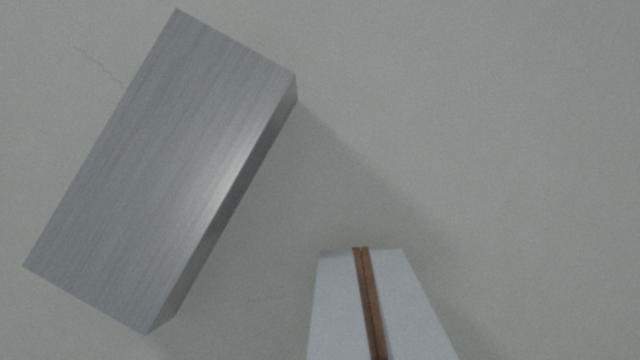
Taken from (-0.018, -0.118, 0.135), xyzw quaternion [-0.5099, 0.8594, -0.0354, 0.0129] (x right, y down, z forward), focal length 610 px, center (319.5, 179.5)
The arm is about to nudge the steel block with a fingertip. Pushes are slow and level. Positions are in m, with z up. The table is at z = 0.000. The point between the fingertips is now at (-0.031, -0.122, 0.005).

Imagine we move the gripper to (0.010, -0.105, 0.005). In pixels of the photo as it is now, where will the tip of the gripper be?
(198, 138)

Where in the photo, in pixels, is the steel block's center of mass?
(175, 174)

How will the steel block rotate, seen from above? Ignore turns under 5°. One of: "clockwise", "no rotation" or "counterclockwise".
counterclockwise
